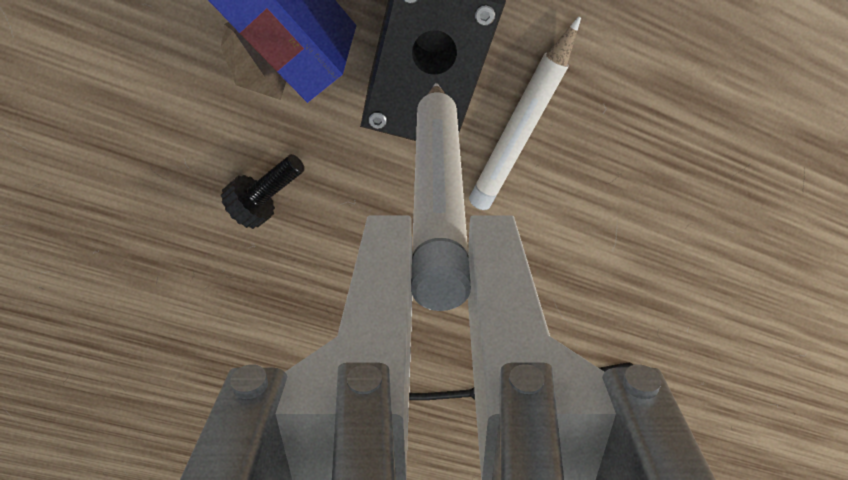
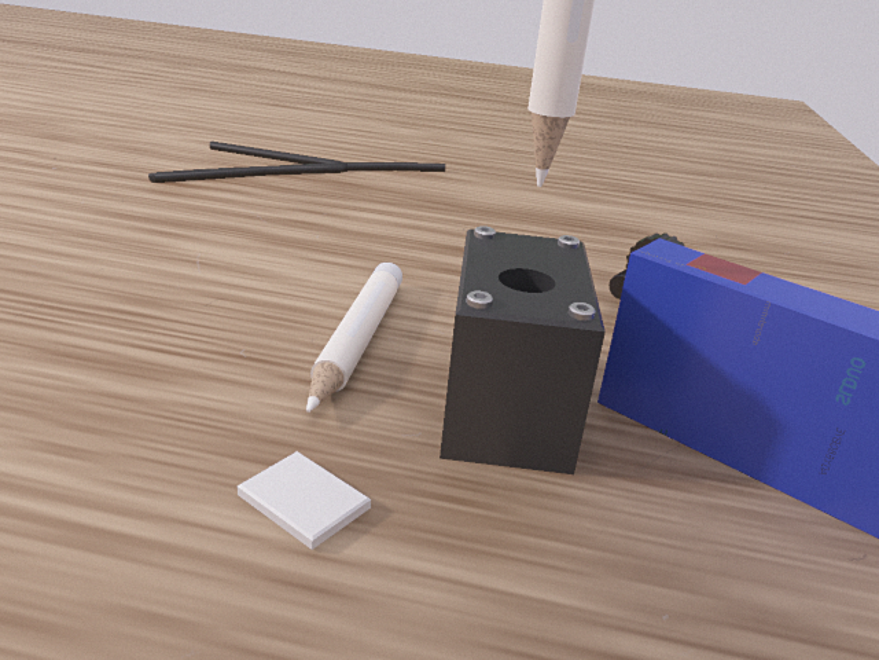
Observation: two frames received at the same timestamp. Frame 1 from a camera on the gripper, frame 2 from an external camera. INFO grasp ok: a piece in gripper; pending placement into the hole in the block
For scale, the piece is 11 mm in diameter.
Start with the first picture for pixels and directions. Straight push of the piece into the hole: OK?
Yes. It's lined up and straight, so guide it straight in.
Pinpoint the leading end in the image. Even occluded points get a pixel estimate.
(436, 85)
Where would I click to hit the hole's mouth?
(434, 52)
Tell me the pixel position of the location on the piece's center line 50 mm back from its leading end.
(438, 168)
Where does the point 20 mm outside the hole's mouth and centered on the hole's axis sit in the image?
(434, 76)
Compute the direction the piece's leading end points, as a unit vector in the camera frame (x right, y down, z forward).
[0.00, -0.62, 0.79]
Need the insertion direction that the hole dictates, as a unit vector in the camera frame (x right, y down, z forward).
[0.00, -0.63, 0.78]
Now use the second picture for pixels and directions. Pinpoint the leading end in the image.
(539, 185)
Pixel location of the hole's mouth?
(526, 280)
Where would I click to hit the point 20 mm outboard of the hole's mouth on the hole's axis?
(538, 207)
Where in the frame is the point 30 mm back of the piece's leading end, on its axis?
(559, 58)
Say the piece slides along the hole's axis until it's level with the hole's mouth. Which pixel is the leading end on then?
(525, 279)
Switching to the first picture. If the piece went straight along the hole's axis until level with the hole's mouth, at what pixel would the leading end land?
(435, 53)
